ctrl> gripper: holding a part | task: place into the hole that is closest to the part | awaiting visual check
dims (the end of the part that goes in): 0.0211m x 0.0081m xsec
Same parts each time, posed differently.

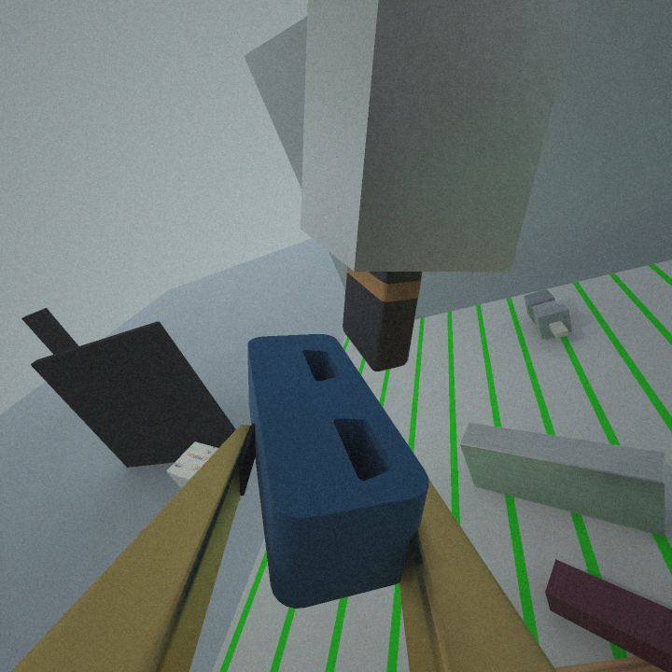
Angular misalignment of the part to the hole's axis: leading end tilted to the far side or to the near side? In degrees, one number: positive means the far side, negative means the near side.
0
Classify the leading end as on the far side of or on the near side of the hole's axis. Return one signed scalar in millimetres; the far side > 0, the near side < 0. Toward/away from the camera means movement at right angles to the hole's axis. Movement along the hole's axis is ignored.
0
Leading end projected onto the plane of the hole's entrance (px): (362, 444)
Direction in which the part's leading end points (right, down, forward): [-0.07, 0.92, 0.38]
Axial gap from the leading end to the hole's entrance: 25 mm

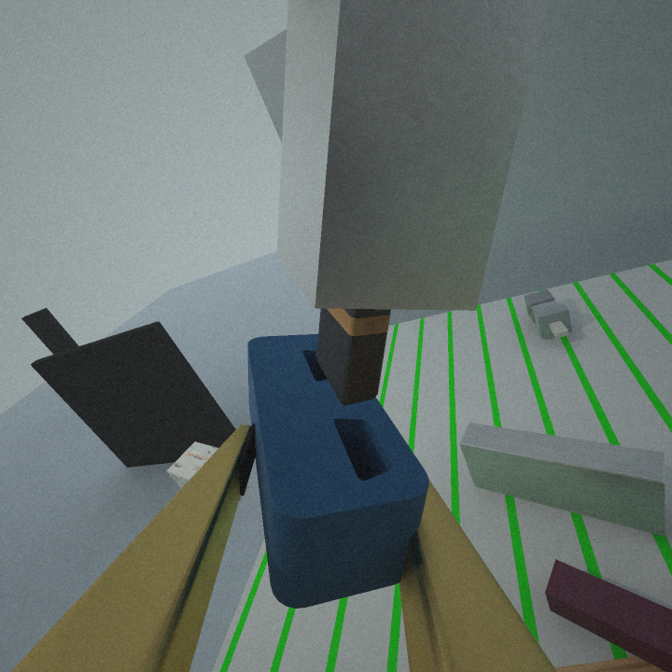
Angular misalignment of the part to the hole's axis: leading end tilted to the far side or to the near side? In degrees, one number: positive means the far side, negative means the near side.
-3
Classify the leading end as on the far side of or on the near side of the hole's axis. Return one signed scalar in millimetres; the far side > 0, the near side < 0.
-4
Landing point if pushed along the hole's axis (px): (338, 452)
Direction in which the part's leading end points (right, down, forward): [-0.10, 0.94, 0.34]
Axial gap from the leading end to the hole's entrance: 19 mm

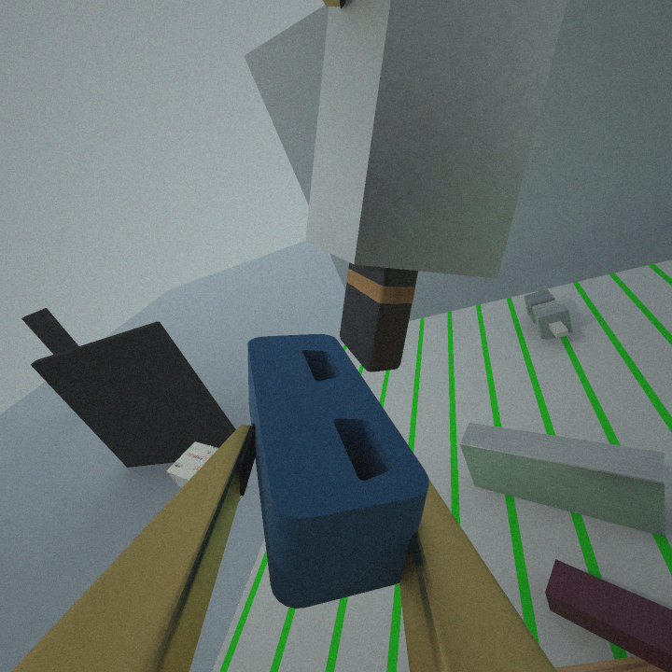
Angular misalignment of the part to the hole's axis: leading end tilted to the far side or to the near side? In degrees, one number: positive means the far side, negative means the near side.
-6
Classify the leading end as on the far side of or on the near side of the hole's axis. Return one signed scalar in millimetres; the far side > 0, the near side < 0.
2
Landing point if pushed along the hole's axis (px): (358, 437)
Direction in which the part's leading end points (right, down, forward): [-0.13, 0.95, 0.28]
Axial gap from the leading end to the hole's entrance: 23 mm
